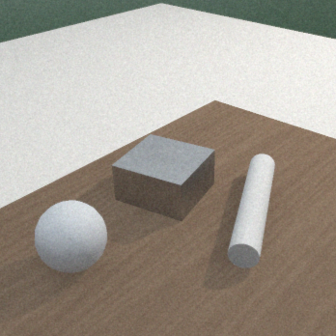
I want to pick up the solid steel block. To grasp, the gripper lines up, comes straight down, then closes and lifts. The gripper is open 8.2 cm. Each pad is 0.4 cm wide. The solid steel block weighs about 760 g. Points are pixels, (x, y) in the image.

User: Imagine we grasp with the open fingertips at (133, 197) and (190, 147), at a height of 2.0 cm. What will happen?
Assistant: It's held firmly, and lifts cleanly.
